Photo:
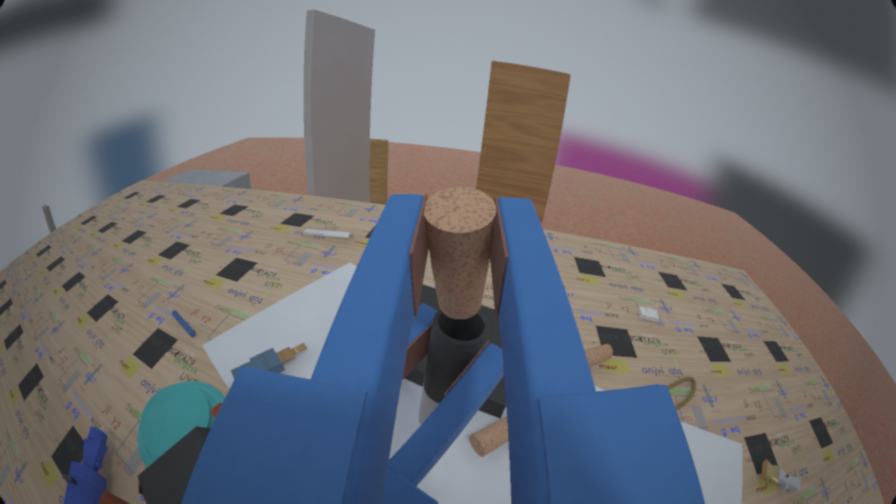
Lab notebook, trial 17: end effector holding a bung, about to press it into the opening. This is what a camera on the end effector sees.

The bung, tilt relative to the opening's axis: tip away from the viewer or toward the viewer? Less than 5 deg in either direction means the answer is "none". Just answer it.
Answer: away
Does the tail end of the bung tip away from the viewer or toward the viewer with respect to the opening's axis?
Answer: toward
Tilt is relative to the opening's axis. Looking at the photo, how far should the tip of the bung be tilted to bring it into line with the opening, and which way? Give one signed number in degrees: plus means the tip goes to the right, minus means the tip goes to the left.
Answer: -7°
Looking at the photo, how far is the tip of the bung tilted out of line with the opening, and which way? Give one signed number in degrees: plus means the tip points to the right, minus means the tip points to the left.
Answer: 7°
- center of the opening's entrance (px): [461, 323]
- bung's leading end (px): [460, 300]
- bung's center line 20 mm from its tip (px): [460, 264]
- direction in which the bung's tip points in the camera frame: [0.03, 0.69, 0.73]
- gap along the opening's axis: 1.07 cm
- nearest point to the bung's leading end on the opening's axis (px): [466, 302]
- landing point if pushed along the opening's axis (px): [455, 321]
